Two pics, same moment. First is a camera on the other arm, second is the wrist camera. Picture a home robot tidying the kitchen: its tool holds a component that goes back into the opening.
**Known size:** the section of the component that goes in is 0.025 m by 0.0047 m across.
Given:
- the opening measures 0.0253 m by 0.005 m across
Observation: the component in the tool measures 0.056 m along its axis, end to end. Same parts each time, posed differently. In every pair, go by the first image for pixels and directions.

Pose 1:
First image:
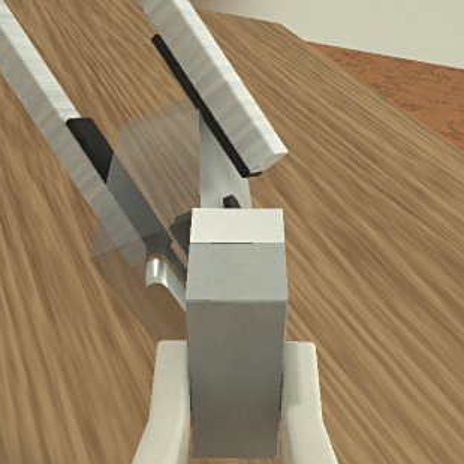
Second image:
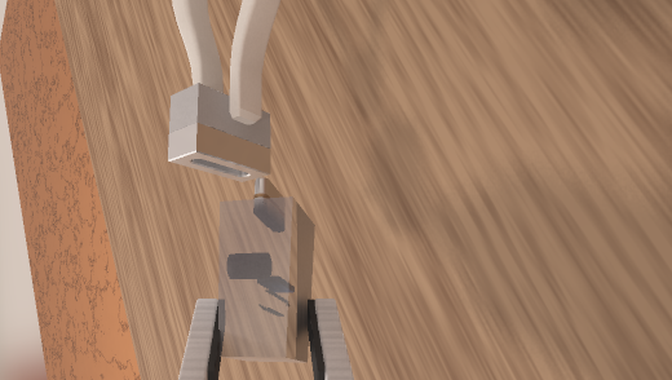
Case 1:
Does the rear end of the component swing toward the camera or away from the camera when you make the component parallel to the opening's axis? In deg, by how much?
Away, 5°

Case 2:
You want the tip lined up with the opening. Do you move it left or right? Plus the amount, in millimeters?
Right, 10.0 mm

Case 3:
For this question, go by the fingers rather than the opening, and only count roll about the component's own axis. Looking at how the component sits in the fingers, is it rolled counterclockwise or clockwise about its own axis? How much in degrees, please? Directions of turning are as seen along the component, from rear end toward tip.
Counterclockwise, 17°

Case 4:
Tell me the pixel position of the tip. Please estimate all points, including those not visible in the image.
[181, 323]

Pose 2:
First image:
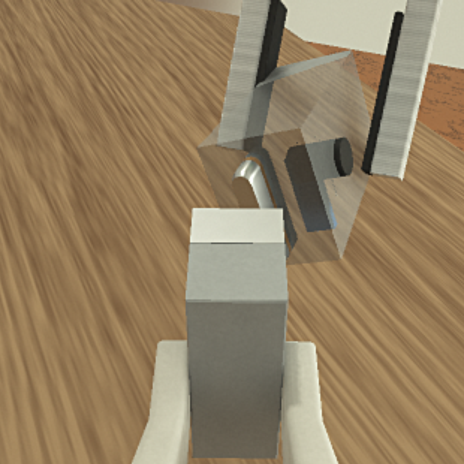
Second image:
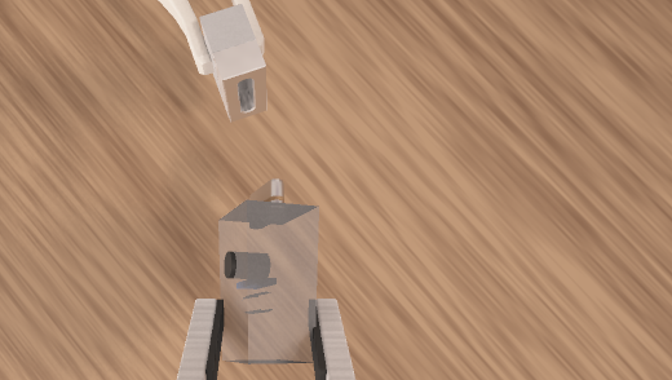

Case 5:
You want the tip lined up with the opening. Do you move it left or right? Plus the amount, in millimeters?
Left, 3.9 mm

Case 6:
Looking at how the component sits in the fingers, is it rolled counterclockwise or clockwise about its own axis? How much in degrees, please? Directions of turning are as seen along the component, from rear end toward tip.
Clockwise, 20°

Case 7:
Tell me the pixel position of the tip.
[256, 226]

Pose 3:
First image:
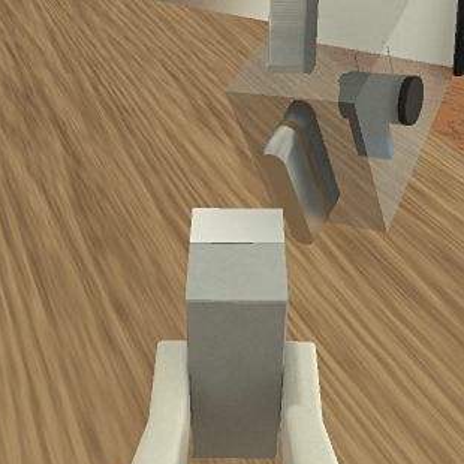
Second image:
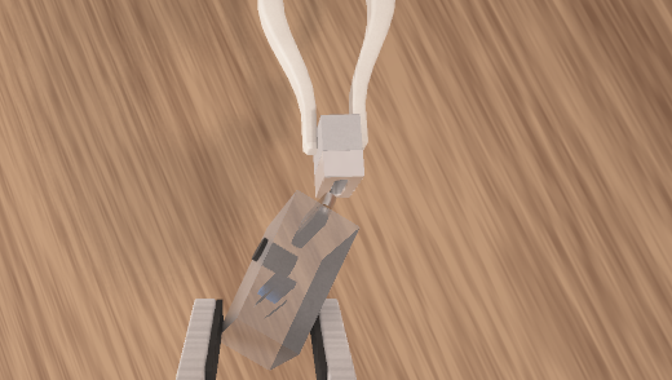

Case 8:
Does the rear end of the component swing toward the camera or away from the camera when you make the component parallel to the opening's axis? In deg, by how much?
Away, 22°

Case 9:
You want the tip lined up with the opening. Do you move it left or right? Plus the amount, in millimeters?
Left, 9.6 mm

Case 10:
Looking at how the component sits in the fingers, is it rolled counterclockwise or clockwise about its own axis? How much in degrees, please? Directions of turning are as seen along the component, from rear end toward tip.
Clockwise, 20°

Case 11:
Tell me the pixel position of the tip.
[288, 202]

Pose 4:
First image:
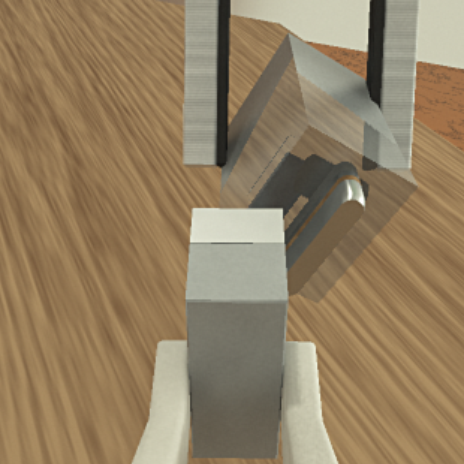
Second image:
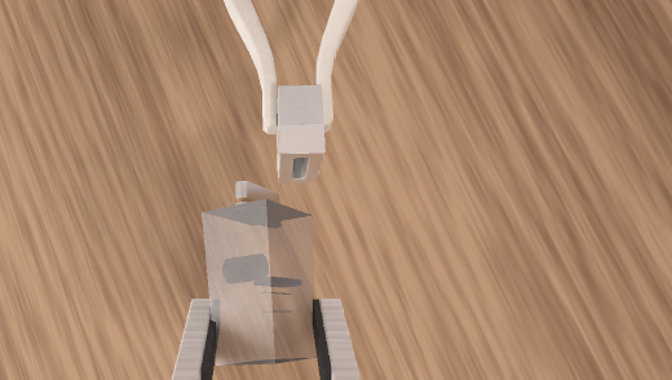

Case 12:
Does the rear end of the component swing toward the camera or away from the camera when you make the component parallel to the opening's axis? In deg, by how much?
0°

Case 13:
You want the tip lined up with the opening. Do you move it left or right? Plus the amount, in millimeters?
Left, 15.1 mm

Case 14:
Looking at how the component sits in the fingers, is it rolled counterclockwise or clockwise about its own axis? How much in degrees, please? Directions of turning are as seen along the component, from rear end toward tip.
Counterclockwise, 31°

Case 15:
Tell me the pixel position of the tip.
[319, 250]
